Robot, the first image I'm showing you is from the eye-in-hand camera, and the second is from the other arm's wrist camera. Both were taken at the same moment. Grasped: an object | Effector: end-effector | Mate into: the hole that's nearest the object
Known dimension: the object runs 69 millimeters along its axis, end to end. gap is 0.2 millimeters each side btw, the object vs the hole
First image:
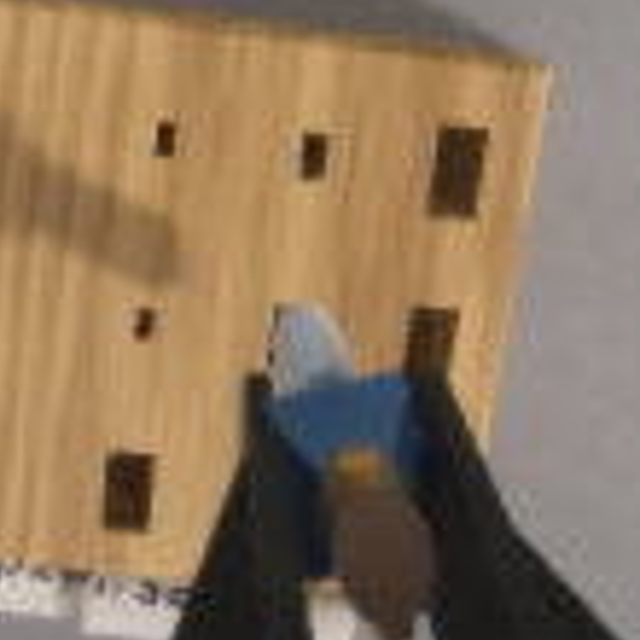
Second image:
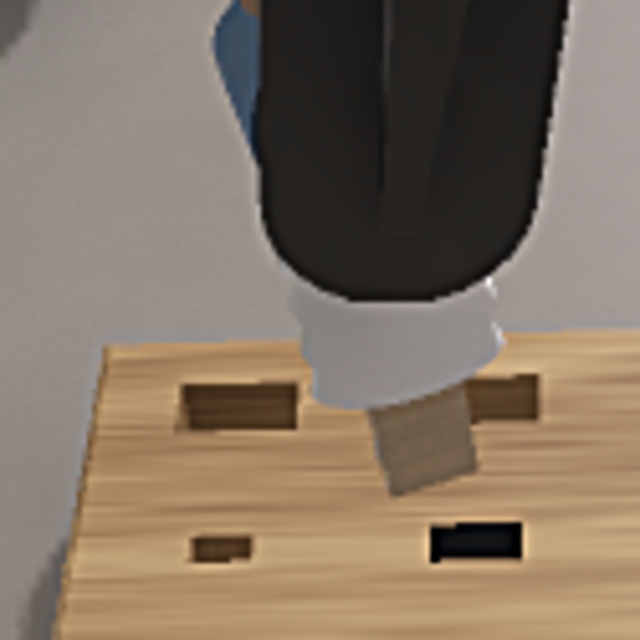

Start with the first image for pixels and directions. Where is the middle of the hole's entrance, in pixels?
(288, 339)

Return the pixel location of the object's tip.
(299, 340)

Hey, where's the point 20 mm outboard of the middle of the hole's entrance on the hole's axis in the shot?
(302, 389)

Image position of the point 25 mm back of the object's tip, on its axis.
(322, 399)

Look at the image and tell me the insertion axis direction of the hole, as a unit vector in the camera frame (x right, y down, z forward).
[-0.14, -0.13, 0.98]

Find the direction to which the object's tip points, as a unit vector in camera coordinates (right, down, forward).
[-0.15, -0.07, 0.99]

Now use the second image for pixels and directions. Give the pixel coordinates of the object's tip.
(429, 469)

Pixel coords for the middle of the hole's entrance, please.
(475, 541)

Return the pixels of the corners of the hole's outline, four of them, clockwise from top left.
(430, 524), (521, 521), (521, 559), (428, 562)

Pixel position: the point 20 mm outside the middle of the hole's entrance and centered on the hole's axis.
(462, 411)

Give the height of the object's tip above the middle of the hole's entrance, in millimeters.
11.6 mm

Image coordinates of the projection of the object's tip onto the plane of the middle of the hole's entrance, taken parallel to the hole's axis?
(438, 543)

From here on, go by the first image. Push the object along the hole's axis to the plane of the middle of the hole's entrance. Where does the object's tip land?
(291, 313)

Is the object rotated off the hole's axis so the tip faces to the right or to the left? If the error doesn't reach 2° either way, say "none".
none

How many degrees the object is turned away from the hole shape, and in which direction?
18.5° counterclockwise

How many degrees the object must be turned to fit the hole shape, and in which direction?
18.5° clockwise

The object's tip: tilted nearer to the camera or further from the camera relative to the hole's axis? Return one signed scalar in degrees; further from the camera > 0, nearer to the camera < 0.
3.0

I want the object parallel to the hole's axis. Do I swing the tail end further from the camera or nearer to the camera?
Further

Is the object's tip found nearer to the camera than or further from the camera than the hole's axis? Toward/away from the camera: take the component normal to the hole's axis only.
Nearer

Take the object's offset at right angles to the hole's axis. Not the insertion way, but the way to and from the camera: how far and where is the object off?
3.7 mm too close to the camera
